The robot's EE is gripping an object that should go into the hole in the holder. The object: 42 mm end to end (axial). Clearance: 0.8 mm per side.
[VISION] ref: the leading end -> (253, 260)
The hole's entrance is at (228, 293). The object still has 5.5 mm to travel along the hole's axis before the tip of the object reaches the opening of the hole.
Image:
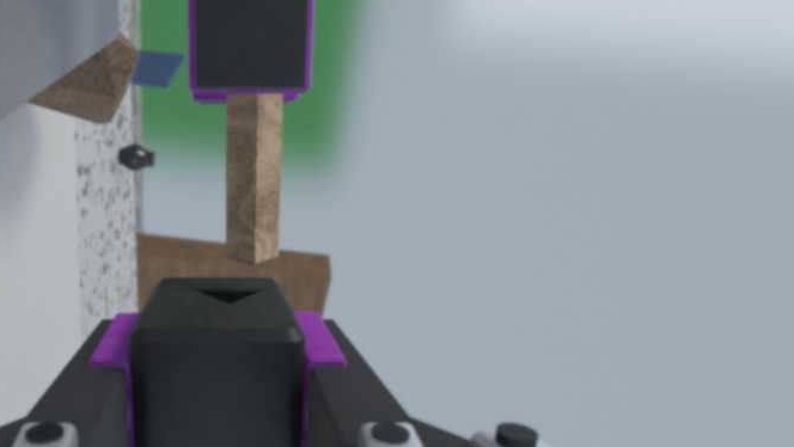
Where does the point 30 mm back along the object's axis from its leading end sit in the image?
(255, 116)
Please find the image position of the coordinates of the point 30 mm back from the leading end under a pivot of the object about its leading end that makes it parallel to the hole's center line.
(255, 116)
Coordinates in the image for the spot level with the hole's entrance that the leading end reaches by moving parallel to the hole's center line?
(252, 285)
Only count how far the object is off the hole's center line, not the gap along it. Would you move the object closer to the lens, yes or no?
Yes
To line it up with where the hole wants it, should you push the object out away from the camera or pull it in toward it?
Pull in
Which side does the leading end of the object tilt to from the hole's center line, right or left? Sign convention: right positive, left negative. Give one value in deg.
0.0
